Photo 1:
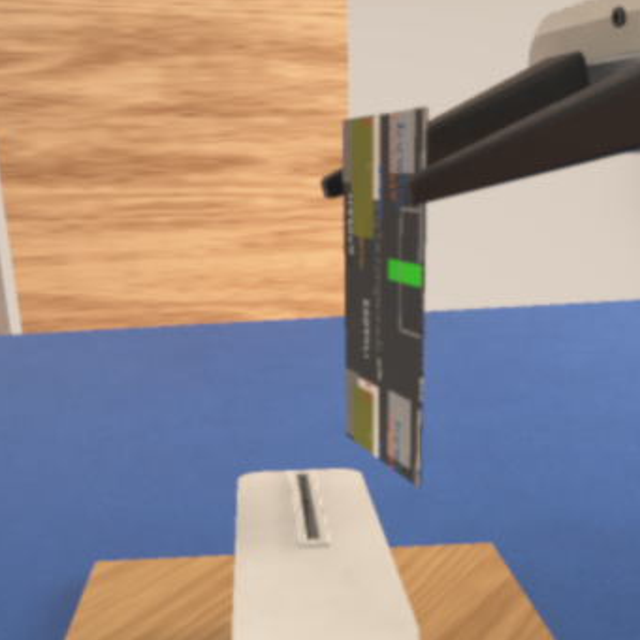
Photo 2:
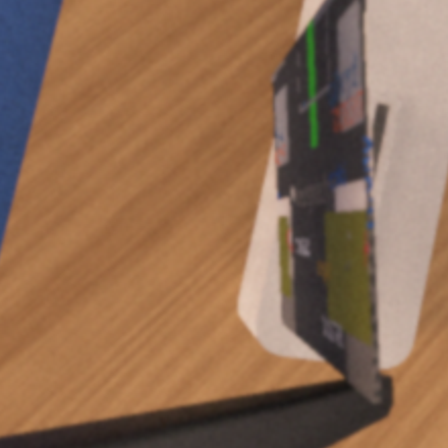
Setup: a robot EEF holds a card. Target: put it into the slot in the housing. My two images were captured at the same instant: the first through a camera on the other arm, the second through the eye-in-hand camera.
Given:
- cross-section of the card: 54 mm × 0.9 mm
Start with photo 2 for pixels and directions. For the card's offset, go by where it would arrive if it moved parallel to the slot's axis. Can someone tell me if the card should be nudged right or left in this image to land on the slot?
It should be nudged right.
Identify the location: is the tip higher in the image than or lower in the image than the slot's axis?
Higher
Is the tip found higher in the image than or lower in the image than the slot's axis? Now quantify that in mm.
3.3 mm higher
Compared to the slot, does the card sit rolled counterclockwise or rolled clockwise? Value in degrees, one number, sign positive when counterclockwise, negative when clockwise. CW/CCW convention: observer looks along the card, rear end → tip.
+13.9
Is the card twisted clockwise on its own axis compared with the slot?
No
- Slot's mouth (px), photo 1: [307, 502]
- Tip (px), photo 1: [380, 459]
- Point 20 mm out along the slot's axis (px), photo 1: [305, 432]
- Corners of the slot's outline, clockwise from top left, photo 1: [297, 472], [307, 472], [320, 538], [307, 539]
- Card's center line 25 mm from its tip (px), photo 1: [380, 368]
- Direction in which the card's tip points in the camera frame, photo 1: [0.02, 0.92, 0.39]
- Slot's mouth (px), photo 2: [360, 215]
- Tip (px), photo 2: [278, 199]
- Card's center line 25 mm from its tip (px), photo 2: [295, 195]
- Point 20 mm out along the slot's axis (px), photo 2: [381, 214]
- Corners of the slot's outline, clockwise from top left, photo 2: [378, 102], [390, 105], [343, 332], [330, 330]
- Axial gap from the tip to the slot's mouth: 11.2 mm
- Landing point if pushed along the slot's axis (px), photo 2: [272, 201]
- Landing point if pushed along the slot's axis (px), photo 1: [380, 497]
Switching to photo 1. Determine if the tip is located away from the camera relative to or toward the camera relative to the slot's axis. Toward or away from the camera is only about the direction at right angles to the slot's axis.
Away
